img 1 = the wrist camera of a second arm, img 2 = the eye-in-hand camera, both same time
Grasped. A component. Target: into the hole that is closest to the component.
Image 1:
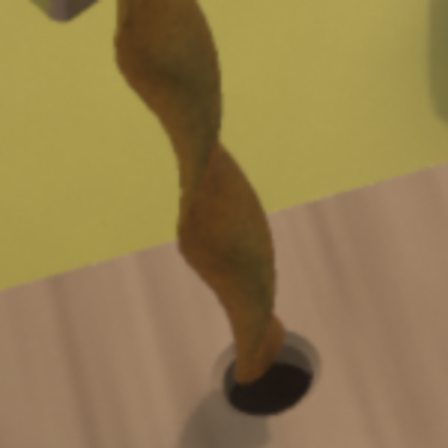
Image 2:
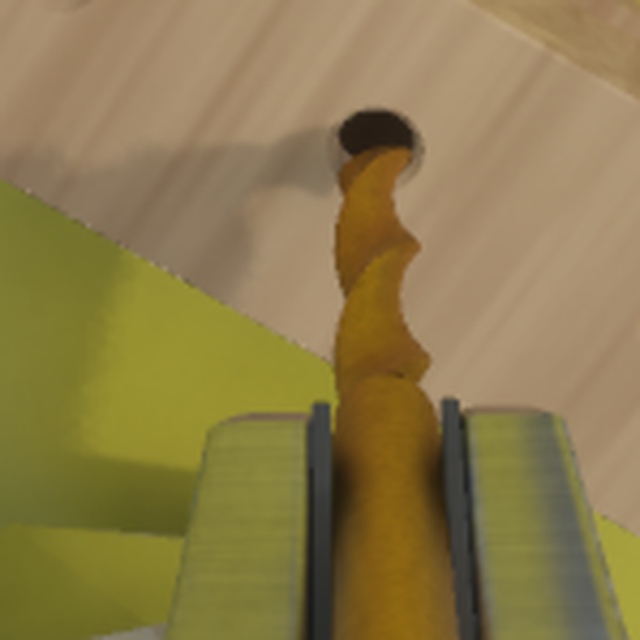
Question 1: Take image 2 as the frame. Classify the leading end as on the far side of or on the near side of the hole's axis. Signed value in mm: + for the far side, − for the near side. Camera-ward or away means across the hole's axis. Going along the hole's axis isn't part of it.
0
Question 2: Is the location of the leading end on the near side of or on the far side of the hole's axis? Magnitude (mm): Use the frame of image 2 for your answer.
0 mm
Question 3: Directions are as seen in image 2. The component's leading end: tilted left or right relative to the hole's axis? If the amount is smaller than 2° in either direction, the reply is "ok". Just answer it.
Left
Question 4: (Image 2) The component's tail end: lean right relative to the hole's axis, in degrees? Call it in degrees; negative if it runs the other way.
3
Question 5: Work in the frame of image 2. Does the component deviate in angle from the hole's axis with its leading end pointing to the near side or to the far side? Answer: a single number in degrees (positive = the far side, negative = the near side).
8
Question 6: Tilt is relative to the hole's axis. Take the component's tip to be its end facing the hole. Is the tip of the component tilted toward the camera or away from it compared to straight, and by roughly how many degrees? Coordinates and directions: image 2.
Away from the camera, 8°
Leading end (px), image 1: [260, 352]
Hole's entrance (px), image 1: [266, 373]
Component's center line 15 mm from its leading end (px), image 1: [208, 189]
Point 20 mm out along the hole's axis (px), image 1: [215, 183]
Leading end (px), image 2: [373, 166]
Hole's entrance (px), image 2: [375, 150]
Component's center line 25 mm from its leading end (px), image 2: [381, 327]
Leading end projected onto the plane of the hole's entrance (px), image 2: [374, 149]
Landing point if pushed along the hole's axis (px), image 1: [265, 373]
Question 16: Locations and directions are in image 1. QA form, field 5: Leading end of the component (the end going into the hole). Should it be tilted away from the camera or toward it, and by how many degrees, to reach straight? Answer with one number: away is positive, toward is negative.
8°
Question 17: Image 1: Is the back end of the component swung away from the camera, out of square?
Yes
